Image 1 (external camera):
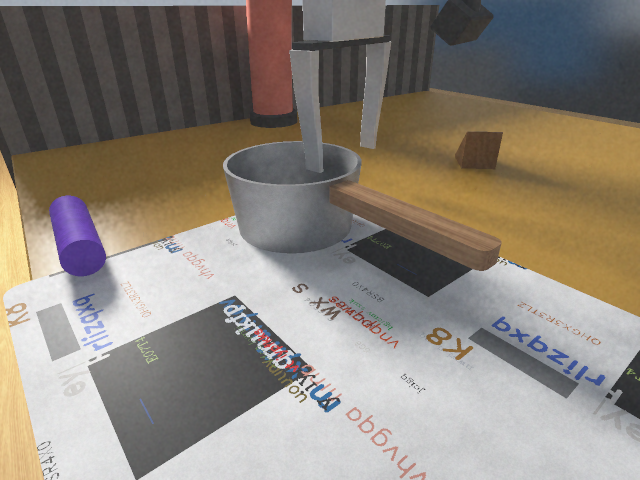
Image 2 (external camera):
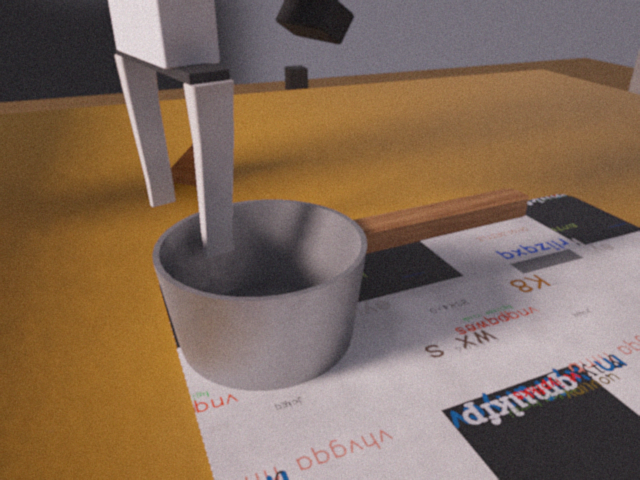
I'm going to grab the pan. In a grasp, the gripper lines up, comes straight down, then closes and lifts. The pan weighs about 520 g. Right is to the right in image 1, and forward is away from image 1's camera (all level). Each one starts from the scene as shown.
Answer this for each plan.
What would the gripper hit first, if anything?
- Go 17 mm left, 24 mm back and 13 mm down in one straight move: Nothing
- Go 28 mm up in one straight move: Nothing
